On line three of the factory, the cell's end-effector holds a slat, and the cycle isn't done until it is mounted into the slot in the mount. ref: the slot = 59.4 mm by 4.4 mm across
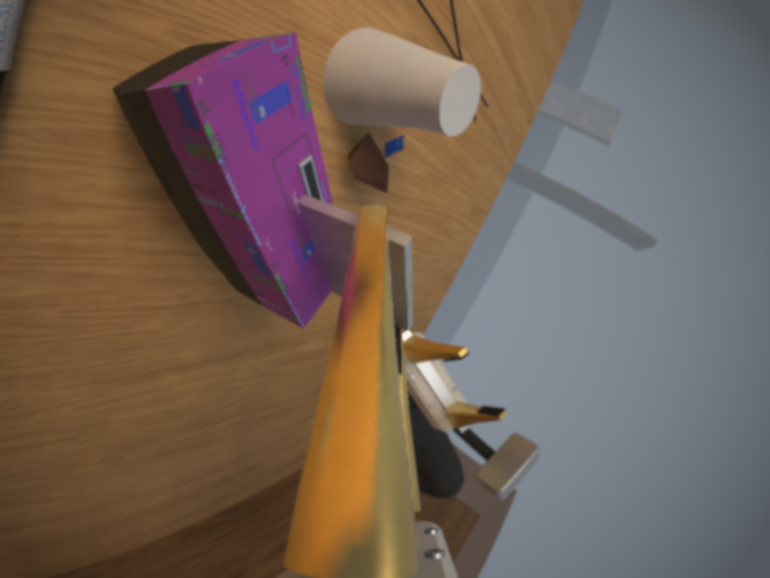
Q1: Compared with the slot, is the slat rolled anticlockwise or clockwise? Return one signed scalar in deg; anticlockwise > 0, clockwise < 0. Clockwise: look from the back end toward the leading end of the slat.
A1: 4

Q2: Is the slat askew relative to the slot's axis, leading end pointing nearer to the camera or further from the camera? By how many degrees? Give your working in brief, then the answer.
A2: If it were straight, the slat would be seen about 58° from end-on
It's seen about 58° from end-on
Its back end leans 58 - 58 = 0°
So: 0 degrees

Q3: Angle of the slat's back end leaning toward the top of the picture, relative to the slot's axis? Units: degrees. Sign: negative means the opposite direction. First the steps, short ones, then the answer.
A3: Leading end at (320, 251)
30 mm back along its center line: (383, 281)
If it were straight, that would be at (384, 277)
The difference has a component of 4.3 px toward the bottom of the picture
At about 2.73 px/mm, that's 4.3 / 2.73 = 1.6 mm
Its back end leans asin(1.6 / 30) = 3° that way, so its leading end points toward the top of the picture
So: -3
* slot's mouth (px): (323, 224)
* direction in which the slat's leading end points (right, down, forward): [-0.85, -0.41, 0.33]
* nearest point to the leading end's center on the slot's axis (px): (329, 226)
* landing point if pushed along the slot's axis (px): (314, 248)
